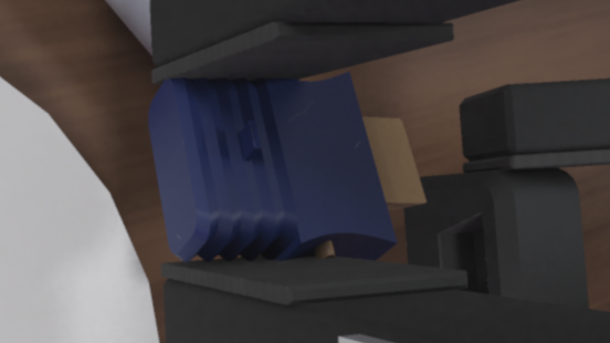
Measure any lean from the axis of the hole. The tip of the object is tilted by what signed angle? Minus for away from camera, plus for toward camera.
+11°

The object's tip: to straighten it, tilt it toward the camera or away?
Away, by 11°.

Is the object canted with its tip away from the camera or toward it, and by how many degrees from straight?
Tip toward the camera, 11°

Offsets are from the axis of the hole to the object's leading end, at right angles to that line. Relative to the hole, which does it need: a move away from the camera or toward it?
away

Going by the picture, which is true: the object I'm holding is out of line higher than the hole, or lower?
higher

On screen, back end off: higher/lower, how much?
Higher, 5°

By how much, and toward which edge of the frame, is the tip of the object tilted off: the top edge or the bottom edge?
5° toward the bottom edge

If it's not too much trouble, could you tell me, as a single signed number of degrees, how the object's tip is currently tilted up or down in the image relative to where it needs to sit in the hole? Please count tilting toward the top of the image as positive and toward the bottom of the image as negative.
-5°

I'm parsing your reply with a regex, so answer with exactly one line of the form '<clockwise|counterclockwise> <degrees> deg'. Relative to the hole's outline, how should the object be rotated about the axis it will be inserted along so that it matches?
clockwise 25 deg
